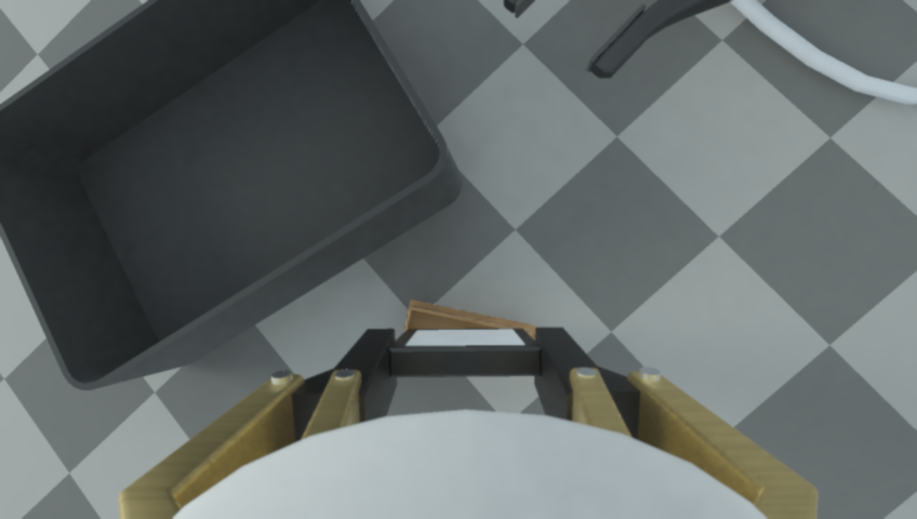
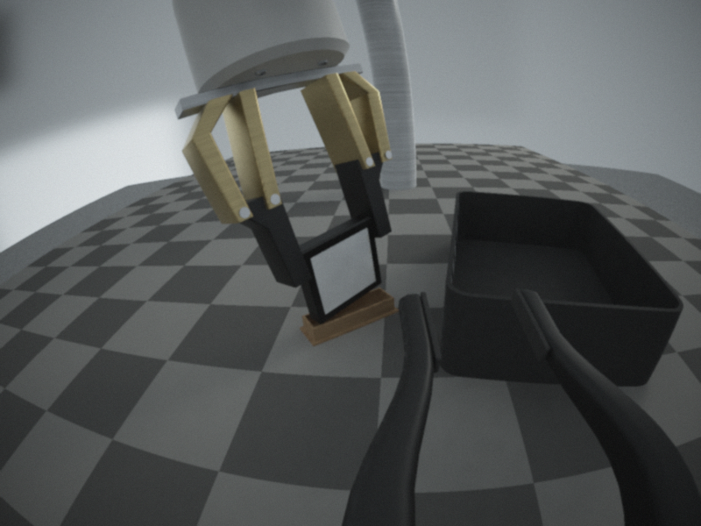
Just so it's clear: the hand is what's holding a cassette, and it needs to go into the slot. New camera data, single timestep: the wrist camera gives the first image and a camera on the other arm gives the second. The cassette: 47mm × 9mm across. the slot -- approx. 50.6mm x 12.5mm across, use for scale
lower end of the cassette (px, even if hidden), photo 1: [465, 339]
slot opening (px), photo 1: [465, 336]
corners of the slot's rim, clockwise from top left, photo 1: [411, 309], [528, 334], [523, 364], [405, 338]
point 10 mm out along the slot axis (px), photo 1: [463, 339]
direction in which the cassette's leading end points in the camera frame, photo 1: [0.00, 0.03, 1.00]
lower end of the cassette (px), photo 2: [348, 301]
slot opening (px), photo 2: [349, 306]
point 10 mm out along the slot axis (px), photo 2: [347, 291]
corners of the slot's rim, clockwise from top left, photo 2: [304, 315], [379, 288], [391, 297], [313, 327]
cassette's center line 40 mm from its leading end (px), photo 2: [334, 238]
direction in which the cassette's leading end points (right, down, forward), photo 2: [0.17, 0.86, 0.48]
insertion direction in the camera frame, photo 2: [0.07, 0.89, 0.44]
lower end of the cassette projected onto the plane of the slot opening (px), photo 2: [348, 306]
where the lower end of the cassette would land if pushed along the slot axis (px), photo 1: [466, 337]
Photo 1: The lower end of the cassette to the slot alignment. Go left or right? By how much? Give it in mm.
0 mm
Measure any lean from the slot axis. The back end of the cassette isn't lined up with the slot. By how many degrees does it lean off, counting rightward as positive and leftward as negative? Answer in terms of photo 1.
+7°
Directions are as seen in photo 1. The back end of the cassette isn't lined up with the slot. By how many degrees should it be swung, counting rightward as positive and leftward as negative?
-7°
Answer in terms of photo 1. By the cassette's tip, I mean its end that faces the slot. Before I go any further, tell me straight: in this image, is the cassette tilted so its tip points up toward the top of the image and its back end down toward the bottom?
Yes
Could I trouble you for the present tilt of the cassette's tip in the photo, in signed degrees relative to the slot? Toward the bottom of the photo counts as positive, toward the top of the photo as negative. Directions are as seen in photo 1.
-2°
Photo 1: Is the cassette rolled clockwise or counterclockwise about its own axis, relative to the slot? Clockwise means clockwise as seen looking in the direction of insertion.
counterclockwise
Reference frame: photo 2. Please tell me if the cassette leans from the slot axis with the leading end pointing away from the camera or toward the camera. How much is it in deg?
away, 3 degrees
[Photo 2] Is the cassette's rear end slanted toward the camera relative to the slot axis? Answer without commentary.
yes
